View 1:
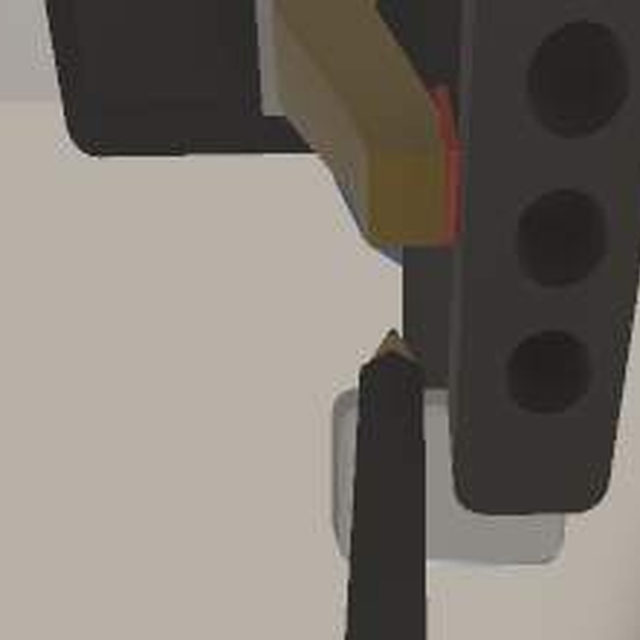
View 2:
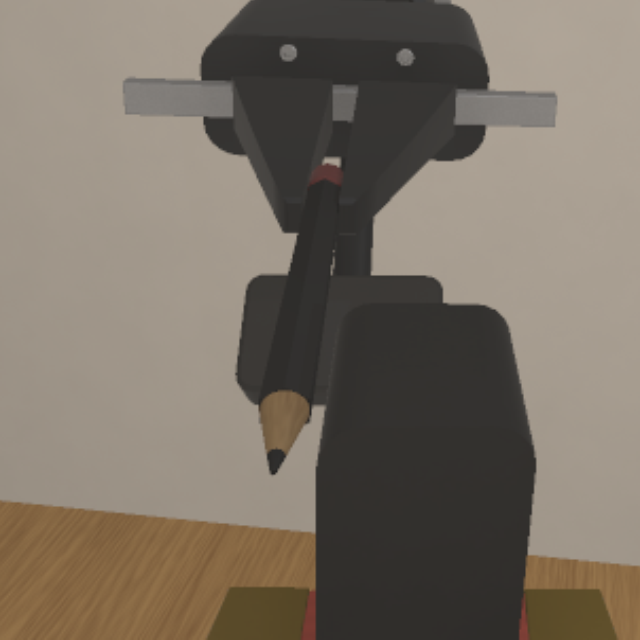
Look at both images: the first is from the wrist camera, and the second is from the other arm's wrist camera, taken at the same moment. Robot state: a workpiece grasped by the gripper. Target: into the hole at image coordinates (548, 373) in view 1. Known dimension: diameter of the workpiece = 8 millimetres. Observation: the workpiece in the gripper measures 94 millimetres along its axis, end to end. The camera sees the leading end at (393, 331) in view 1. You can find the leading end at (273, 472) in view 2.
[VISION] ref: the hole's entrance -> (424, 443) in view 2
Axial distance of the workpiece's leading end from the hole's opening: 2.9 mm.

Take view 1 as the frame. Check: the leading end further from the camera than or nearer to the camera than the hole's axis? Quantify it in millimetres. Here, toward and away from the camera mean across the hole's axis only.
9.3 mm nearer

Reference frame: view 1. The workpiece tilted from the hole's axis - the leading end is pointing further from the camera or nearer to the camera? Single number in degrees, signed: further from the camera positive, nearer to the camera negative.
-1

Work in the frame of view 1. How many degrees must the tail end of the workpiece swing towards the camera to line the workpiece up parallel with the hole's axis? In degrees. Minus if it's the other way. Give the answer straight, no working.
1

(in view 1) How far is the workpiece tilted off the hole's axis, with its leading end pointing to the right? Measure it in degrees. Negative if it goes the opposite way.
1

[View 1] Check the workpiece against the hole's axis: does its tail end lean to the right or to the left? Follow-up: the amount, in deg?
1° left
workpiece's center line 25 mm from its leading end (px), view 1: (390, 450)
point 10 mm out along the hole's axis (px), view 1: (555, 415)
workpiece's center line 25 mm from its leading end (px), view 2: (295, 354)
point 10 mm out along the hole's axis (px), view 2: (423, 393)
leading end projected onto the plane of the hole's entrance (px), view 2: (269, 489)
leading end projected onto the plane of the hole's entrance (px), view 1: (393, 320)

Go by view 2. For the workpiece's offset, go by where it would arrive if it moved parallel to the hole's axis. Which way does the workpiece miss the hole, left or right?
left
